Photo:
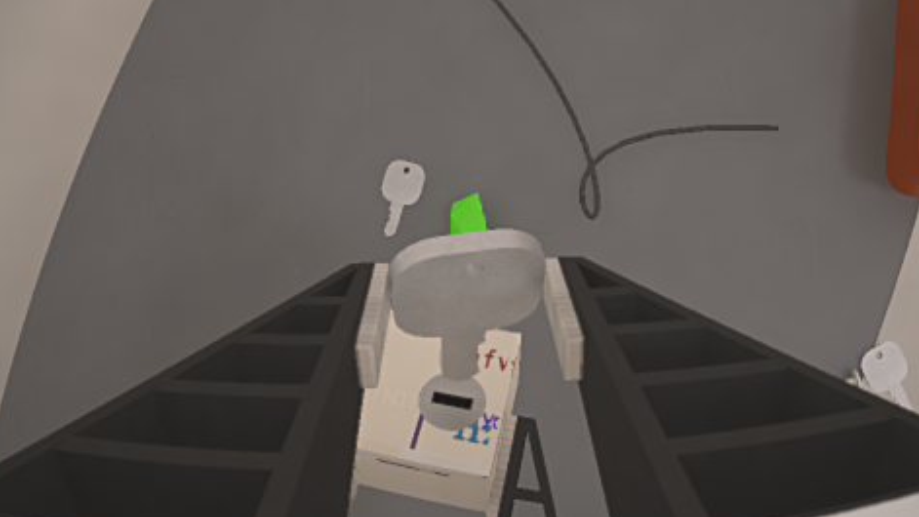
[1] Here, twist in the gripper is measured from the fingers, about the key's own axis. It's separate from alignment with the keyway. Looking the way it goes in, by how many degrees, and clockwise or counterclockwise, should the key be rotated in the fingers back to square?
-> It should be rotated 9° clockwise back to square.
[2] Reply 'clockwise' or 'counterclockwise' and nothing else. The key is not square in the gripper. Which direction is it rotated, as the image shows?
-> counterclockwise
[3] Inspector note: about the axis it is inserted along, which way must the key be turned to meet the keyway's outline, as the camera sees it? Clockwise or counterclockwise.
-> clockwise
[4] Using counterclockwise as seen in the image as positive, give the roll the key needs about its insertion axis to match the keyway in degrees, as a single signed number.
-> -24
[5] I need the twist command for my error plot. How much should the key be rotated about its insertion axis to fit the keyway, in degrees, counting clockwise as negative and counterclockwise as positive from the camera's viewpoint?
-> -24°
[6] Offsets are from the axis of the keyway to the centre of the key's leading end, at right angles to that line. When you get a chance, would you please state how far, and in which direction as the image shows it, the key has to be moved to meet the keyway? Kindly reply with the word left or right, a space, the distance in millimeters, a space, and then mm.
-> left 2.3 mm
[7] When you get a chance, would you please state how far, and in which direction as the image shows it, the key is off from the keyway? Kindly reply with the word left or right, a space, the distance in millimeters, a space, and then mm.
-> right 2.3 mm
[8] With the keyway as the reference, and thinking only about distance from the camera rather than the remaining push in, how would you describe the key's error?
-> Further from the camera than the target
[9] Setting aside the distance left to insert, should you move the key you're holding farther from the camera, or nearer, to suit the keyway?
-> Nearer
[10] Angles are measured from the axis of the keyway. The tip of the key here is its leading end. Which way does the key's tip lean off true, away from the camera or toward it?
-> Away
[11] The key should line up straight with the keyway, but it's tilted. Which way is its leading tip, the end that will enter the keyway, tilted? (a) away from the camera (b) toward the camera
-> a
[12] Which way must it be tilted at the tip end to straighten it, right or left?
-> right
